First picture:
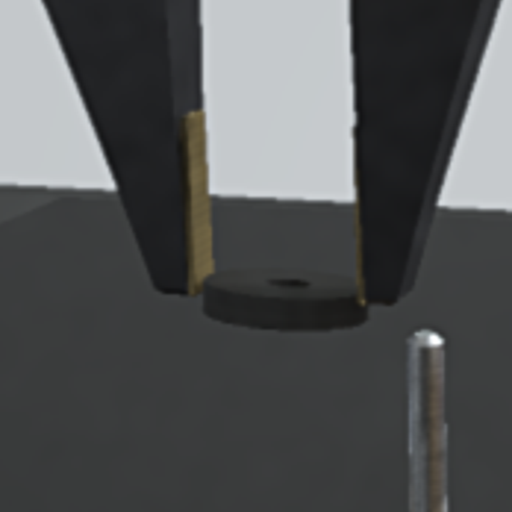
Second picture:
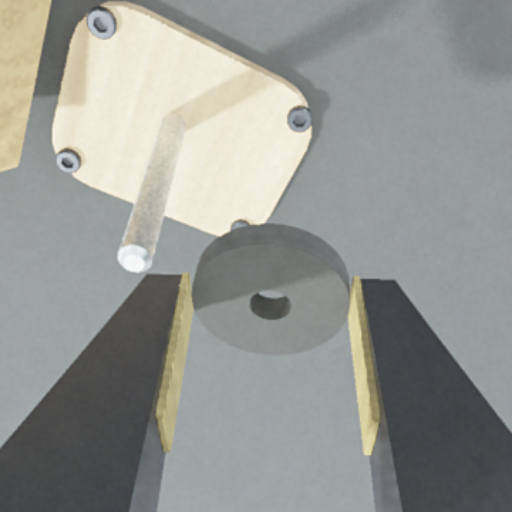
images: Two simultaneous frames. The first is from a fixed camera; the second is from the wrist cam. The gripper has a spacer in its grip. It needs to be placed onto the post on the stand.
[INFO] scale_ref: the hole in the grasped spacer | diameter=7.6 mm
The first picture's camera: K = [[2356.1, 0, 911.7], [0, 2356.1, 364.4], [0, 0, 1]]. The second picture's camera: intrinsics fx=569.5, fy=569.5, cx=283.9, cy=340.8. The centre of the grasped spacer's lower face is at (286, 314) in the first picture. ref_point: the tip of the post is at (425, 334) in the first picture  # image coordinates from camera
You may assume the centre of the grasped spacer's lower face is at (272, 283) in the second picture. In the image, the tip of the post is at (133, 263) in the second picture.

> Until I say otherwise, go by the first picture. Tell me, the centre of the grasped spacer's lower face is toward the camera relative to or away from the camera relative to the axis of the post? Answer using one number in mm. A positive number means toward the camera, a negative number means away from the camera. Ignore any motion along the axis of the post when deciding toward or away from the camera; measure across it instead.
-10.4
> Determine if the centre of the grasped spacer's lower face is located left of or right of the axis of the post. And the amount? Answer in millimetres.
Left, 23.1 mm
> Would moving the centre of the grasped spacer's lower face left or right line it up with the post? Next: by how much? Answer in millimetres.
Right, 23.1 mm
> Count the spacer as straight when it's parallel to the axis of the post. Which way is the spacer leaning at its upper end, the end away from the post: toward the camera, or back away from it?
Back away from it
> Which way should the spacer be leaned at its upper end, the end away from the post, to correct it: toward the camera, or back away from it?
Toward the camera
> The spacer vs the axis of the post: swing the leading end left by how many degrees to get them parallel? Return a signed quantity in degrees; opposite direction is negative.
-5
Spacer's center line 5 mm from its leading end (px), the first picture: (287, 286)
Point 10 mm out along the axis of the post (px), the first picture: (423, 277)
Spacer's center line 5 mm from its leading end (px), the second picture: (270, 303)
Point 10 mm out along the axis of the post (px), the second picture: (123, 300)
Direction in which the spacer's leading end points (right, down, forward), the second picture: [0.06, -0.76, 0.64]
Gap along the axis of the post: 1.4 mm
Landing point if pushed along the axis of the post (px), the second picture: (272, 278)
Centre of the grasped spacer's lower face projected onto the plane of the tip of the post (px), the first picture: (286, 322)
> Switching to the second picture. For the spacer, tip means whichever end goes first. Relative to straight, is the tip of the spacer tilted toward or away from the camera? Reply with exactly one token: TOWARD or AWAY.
TOWARD
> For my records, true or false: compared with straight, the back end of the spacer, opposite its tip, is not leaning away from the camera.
False
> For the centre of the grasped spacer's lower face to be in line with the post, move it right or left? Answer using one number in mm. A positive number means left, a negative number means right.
25.3
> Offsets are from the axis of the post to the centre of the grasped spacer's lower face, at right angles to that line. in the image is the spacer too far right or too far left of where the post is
too far right
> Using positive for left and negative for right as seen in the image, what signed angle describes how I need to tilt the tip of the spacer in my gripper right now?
3°
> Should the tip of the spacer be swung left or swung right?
It should be swung left.
